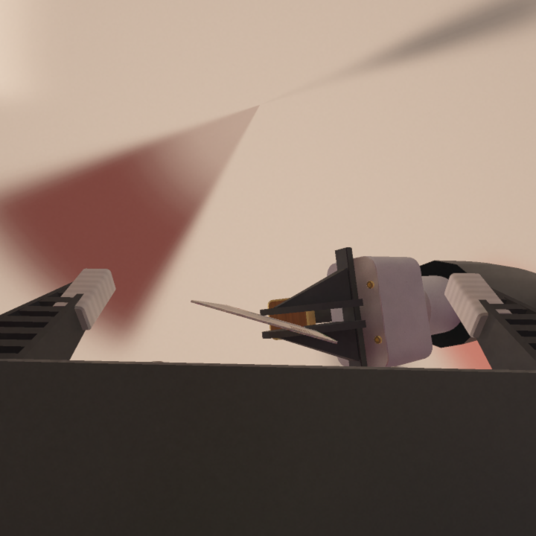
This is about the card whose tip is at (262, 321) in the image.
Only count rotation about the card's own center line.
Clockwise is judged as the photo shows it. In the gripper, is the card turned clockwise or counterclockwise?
Clockwise

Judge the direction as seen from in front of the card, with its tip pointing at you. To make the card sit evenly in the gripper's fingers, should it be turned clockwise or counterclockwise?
Counterclockwise

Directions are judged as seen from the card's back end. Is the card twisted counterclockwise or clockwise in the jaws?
Counterclockwise

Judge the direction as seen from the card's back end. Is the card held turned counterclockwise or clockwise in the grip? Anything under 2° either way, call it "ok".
Counterclockwise
